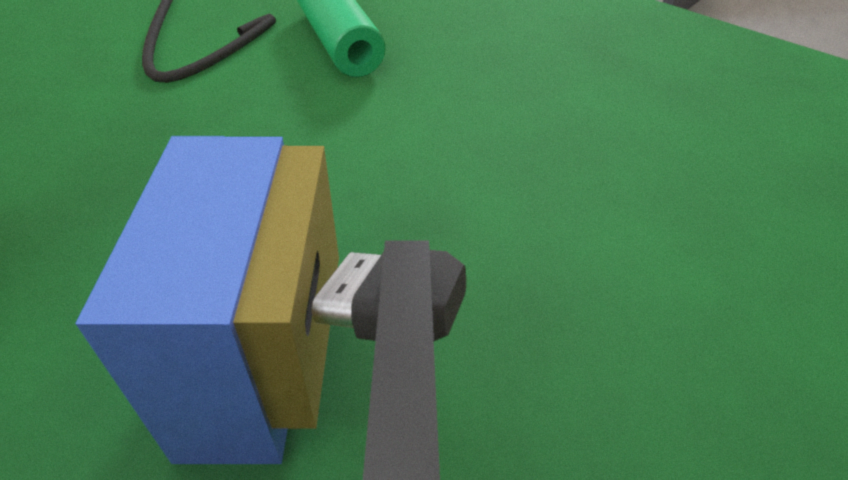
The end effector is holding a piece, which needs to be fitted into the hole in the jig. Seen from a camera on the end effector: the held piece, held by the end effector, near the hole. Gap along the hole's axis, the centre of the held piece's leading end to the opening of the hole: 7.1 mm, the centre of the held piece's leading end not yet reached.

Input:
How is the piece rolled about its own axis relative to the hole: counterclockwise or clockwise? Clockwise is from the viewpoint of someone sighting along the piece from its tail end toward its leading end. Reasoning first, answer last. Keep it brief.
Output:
Across its leading end, its midline runs from (332, 273) to (337, 297)
Matched to the hole, that would run from (331, 276) to (338, 295)
So it's rolled about 15° clockwise
=> Clockwise

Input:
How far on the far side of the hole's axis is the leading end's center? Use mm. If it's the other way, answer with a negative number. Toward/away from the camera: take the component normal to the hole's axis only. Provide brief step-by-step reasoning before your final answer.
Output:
Leading end at (334, 285), hole at (312, 291)
Gap along the axis ≈ 7.1 mm
Pushed straight in, it lands at (309, 285)
Its miss has a component of 3.6 px closer to the camera
Scale that way ≈ 0.63 px/mm
Offset = 3.6 / 0.63 = 5.7 mm
=> -5.7

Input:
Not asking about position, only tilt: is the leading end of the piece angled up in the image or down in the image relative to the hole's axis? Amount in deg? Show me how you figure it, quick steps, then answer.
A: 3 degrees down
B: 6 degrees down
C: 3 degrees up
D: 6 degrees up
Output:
Leading end at (334, 285)
30 mm back along its center line: (437, 296)
If it were straight, that would be at (441, 286)
The difference has a component of 10.5 px down in the image
At about 3.66 px/mm, that's 10.5 / 3.66 = 2.9 mm
Its tail end leans asin(2.9 / 30) = 6° that way, so its leading end points up in the image
=> D

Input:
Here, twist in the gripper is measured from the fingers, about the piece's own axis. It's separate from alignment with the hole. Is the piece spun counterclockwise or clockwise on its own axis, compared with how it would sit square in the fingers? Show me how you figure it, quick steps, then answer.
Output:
Across its leading end, its midline runs from (332, 273) to (337, 297)
Square in the fingers, that would run from (331, 276) to (338, 295)
So it's rolled about 14° clockwise
=> Clockwise

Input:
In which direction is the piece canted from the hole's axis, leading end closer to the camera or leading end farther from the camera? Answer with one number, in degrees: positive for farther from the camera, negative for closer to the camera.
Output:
17

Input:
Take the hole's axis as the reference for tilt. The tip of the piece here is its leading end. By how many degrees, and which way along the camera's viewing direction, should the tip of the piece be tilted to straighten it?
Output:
17° toward the camera

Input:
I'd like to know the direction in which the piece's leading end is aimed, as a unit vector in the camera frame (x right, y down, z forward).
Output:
[-0.95, -0.07, 0.29]

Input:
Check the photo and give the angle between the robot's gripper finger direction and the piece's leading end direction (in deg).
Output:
75 degrees

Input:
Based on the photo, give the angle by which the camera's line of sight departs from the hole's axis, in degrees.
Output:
80 degrees
